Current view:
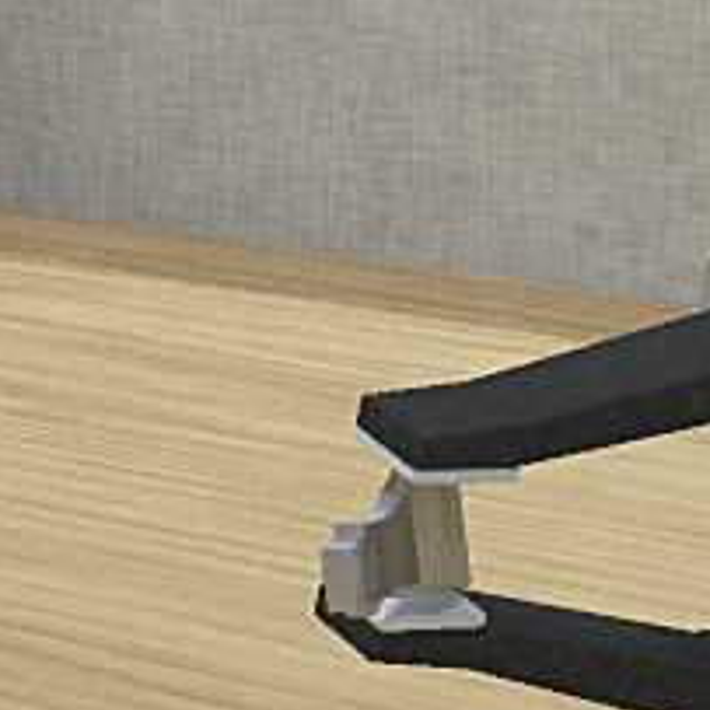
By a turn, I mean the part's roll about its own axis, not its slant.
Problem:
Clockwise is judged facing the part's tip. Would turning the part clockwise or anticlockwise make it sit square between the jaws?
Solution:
clockwise
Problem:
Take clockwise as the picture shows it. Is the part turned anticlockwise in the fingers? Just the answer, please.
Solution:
yes
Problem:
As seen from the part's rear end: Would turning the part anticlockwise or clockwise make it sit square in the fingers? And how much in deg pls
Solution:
21 deg anticlockwise
